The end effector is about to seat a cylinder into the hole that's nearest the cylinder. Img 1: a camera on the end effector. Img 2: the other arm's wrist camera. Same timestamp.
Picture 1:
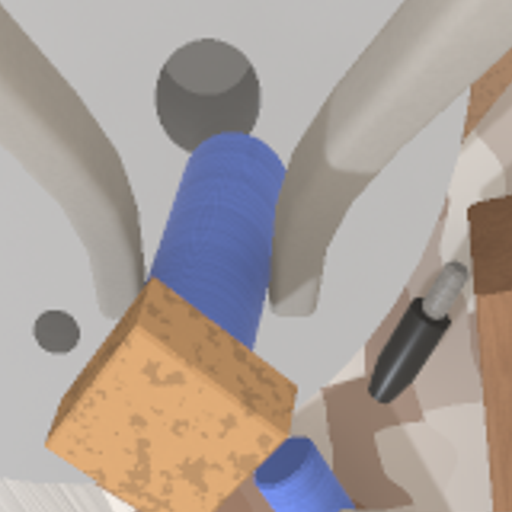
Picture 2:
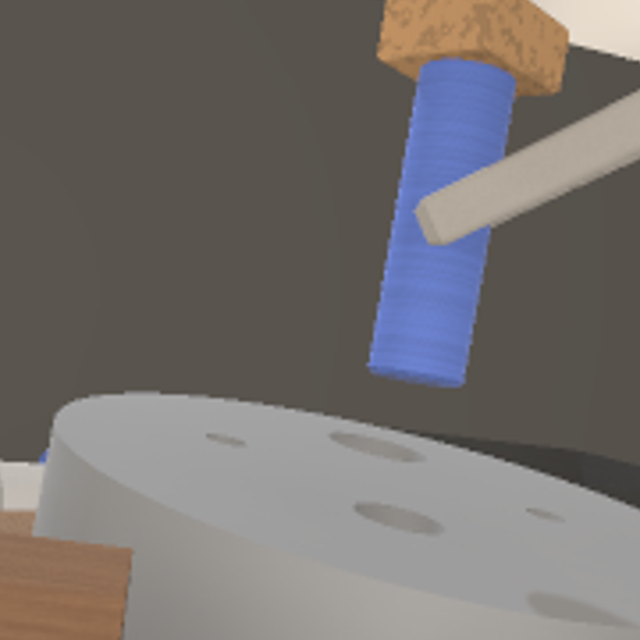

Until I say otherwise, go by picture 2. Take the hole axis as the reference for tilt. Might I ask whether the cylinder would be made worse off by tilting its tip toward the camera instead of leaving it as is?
Yes

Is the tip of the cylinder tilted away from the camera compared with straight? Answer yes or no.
no

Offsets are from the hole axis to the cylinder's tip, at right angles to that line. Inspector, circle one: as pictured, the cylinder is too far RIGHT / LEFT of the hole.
Left

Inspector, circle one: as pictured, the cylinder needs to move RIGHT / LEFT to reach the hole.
Right

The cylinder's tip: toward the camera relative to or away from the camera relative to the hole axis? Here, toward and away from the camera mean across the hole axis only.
toward

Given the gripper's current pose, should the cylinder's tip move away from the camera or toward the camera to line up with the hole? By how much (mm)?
4.0 mm away

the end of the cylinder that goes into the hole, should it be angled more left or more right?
left

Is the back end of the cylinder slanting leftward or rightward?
It slants leftward.
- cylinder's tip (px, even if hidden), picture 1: (236, 186)
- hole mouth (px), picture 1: (208, 99)
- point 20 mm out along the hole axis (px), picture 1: (209, 150)
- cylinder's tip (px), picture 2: (414, 380)
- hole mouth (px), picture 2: (399, 518)
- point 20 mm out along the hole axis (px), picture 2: (428, 407)
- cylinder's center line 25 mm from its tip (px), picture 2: (440, 231)
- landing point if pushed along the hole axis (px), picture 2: (378, 518)
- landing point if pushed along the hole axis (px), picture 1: (233, 122)

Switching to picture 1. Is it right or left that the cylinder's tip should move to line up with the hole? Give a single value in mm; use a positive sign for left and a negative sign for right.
+3.9

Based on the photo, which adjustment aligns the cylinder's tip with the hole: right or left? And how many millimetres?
3.9 mm left

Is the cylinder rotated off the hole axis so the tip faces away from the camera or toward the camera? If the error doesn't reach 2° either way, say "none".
toward
